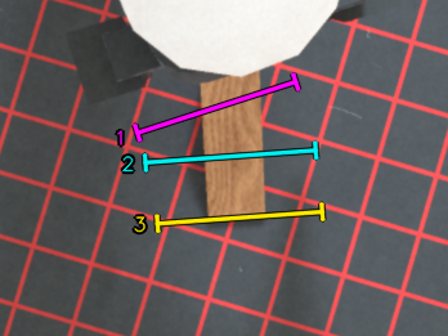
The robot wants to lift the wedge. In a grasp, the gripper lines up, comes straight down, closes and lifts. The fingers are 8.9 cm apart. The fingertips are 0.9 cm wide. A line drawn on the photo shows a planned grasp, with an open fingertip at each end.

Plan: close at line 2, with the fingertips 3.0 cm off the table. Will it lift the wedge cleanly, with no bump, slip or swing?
No.
